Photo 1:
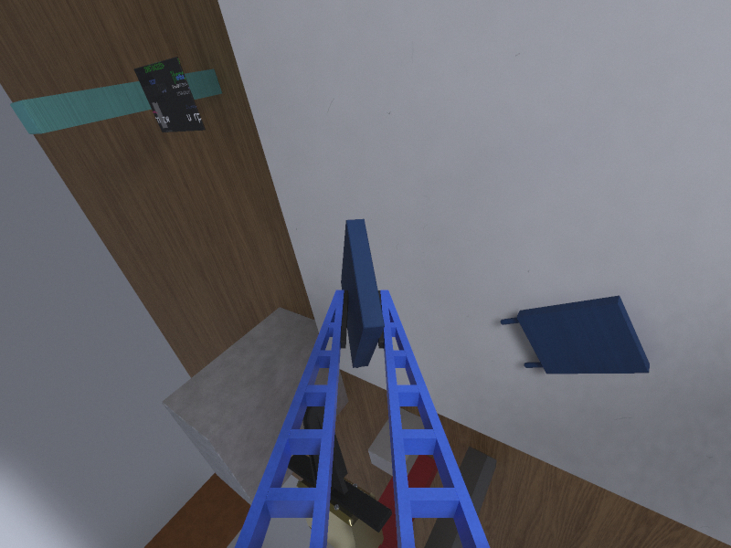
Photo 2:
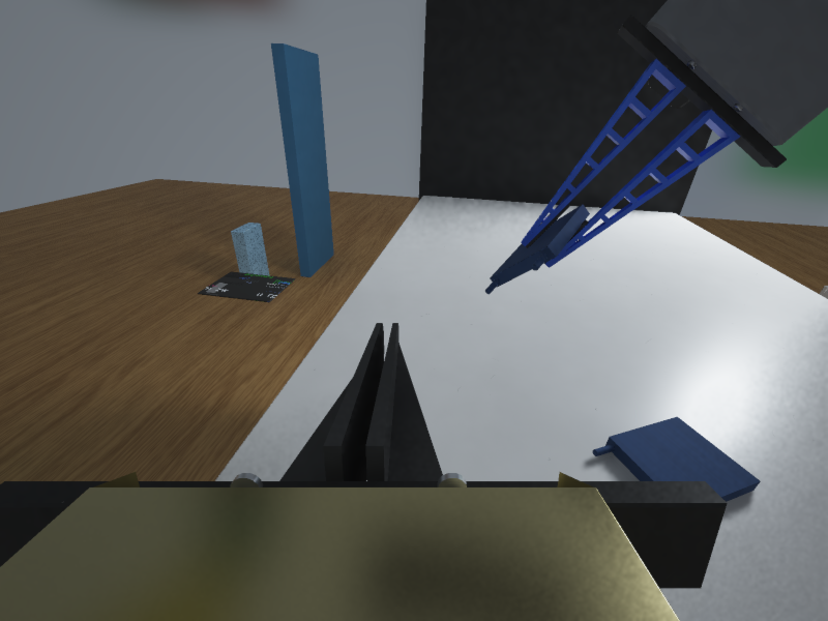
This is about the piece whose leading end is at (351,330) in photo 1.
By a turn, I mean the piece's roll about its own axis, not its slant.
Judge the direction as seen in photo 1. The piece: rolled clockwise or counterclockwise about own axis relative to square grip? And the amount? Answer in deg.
Counterclockwise, 9°
